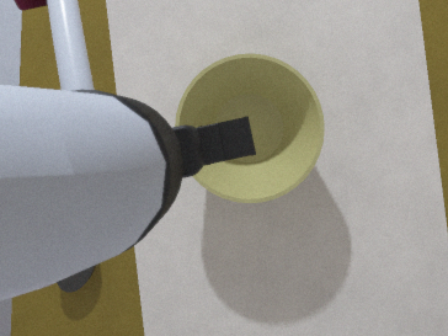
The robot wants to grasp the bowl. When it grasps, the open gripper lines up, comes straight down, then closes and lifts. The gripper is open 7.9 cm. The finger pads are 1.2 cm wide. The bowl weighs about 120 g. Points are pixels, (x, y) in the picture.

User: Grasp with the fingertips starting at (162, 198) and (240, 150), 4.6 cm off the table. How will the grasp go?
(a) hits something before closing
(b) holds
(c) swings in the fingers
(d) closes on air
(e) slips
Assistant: c
